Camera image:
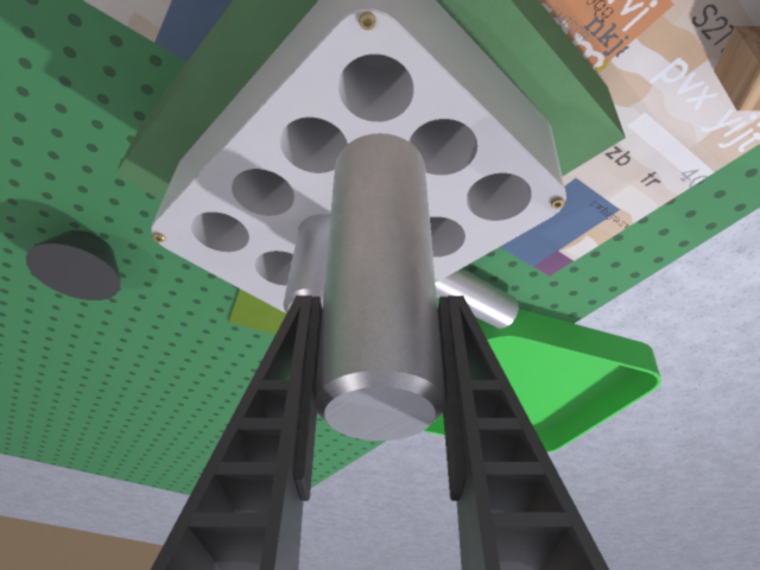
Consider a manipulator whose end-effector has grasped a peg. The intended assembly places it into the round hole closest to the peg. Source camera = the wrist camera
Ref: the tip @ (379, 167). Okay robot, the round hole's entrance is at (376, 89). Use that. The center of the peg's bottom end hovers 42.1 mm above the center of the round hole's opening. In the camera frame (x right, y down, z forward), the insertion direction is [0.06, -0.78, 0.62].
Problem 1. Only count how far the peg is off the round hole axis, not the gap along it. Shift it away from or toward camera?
Away

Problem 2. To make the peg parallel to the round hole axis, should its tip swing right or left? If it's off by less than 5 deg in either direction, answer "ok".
ok

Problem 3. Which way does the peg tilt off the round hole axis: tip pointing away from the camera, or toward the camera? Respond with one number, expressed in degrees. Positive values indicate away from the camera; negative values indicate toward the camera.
3
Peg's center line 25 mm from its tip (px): (379, 234)
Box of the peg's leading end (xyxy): [342, 135, 417, 196]
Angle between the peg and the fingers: 0 deg
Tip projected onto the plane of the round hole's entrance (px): (387, 78)
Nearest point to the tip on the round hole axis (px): (366, 179)
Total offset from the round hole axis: 5.3 mm
